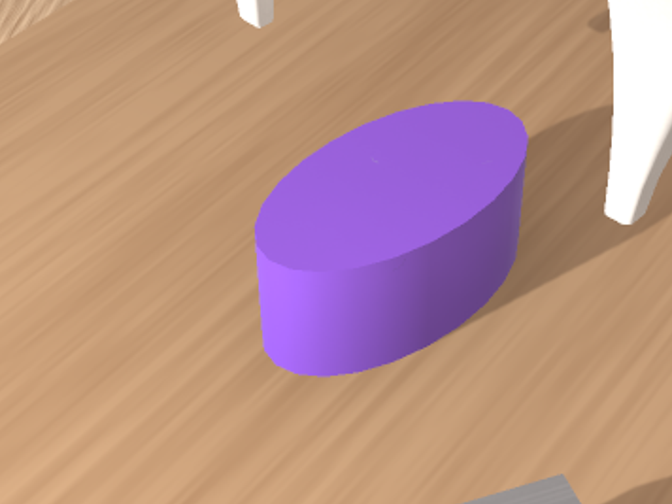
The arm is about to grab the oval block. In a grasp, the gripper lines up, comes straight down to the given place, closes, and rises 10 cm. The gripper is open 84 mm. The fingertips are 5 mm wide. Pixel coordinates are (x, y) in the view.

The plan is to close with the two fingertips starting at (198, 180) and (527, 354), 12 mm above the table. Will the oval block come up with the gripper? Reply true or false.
true
